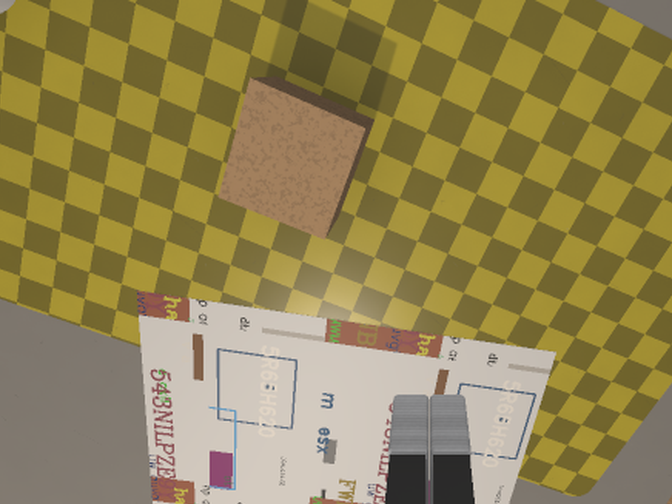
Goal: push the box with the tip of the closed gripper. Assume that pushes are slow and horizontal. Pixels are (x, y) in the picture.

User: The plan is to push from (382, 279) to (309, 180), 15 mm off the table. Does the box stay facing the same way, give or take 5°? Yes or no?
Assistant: No
